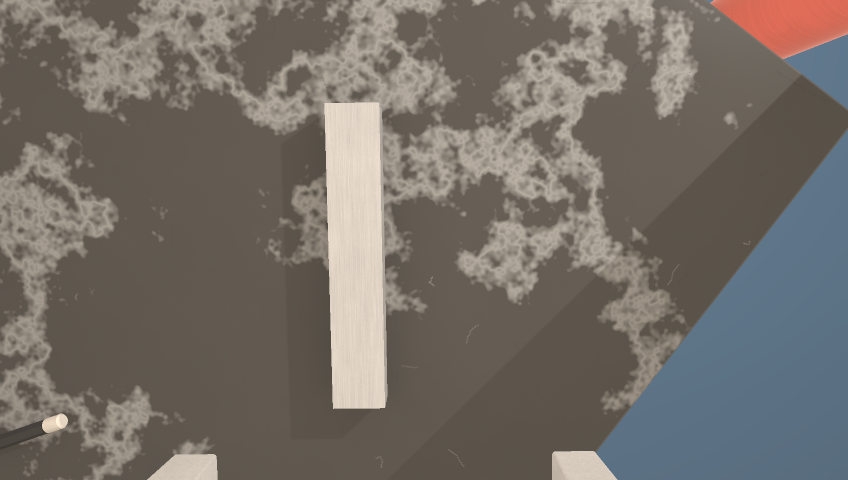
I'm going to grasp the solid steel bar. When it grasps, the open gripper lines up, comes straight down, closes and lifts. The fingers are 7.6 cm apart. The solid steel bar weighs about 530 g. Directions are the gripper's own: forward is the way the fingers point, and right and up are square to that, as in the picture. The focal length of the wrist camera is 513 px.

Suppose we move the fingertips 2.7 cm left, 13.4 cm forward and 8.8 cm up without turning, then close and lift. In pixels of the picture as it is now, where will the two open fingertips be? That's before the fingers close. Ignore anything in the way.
[267, 146] and [427, 144]

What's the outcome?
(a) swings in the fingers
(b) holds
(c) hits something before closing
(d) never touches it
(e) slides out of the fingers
d

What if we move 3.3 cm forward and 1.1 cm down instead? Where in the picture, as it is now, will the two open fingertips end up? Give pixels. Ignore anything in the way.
[264, 450] and [523, 448]

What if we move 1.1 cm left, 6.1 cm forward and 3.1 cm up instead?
[253, 293] and [476, 291]

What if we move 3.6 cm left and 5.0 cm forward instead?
[169, 395] and [403, 393]

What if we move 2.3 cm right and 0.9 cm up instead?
[318, 438] and [655, 435]

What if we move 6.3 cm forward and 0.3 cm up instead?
[290, 371] and [507, 369]

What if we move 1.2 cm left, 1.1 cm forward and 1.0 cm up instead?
[185, 413] and [493, 410]
